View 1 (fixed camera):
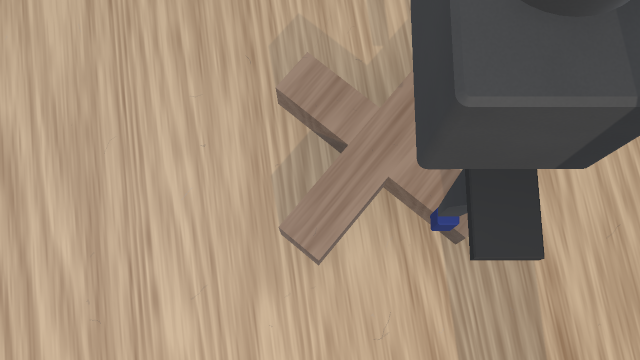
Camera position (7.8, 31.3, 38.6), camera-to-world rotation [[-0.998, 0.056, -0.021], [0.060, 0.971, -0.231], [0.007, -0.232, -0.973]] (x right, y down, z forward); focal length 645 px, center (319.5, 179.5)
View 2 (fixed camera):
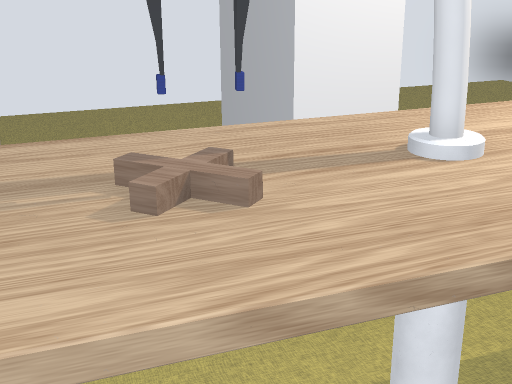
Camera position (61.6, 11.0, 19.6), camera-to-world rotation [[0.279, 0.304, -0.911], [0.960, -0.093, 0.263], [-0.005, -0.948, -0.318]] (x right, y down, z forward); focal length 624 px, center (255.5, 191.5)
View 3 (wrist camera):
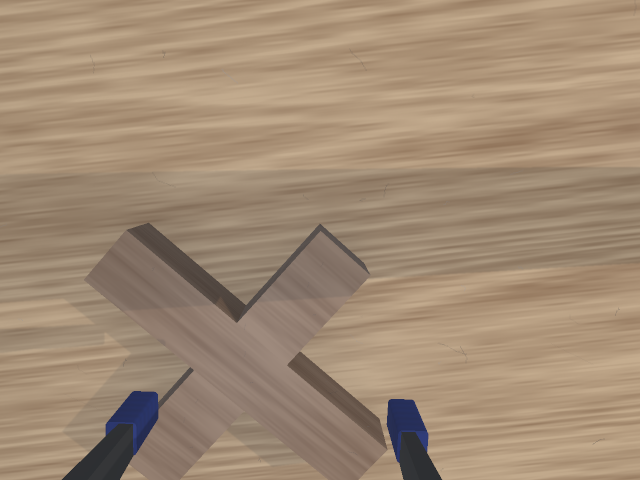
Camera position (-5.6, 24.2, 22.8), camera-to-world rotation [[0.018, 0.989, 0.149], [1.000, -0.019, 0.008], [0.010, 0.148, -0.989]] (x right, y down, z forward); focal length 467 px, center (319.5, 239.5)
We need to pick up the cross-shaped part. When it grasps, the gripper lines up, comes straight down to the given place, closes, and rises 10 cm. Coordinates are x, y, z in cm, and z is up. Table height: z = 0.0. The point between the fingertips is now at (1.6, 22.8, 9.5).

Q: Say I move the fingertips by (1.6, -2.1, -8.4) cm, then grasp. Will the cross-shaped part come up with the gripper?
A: Yes.

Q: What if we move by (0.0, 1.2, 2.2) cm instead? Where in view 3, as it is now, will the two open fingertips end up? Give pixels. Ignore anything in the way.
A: (175, 448) and (444, 456)

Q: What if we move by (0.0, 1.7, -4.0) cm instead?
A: (237, 353) and (415, 359)
